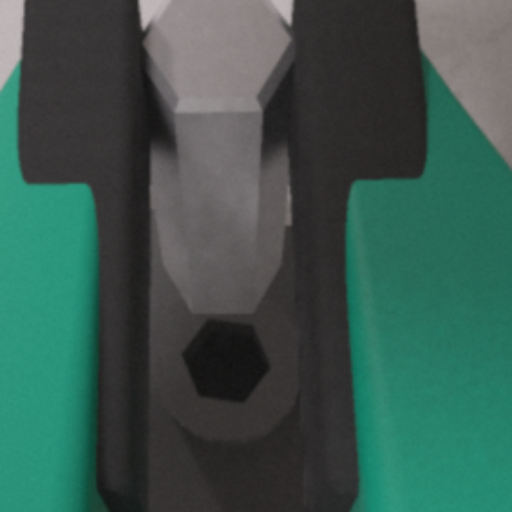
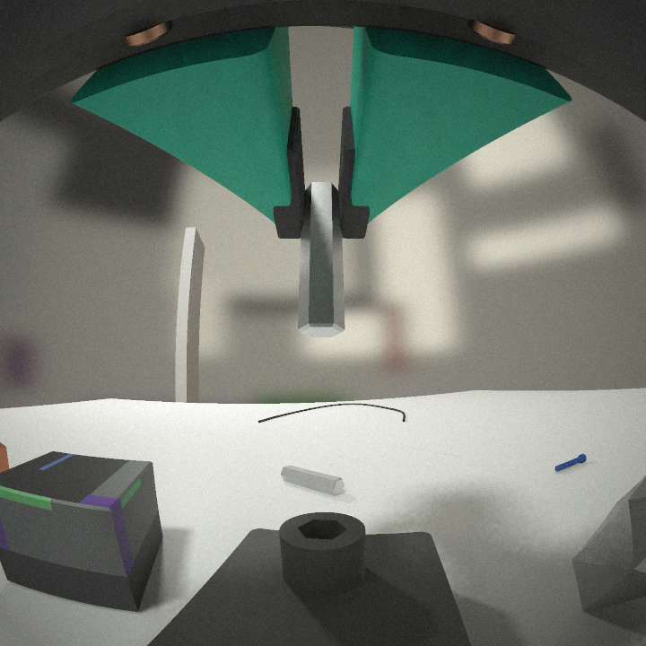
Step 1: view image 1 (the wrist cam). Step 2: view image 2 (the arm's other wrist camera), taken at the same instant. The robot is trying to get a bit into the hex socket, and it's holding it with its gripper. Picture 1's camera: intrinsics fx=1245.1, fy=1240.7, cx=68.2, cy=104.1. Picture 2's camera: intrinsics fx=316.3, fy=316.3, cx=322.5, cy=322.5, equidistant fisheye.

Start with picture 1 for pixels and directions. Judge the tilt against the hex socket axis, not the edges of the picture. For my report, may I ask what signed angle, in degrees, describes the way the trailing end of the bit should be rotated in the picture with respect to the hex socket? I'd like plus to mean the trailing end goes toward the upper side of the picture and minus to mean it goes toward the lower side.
-9.3°
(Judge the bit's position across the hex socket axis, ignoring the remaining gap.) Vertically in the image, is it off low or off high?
High
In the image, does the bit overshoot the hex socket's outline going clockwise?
No.
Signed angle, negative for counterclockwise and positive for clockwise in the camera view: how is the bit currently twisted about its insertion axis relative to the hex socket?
-8.2°
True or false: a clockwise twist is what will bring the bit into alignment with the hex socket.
True
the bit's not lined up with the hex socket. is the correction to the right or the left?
to the left
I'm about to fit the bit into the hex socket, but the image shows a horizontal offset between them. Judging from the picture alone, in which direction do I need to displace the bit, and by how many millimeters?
Left, 0.8 mm.
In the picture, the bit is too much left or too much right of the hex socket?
Too much right
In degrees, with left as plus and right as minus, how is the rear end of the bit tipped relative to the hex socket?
-1.6°
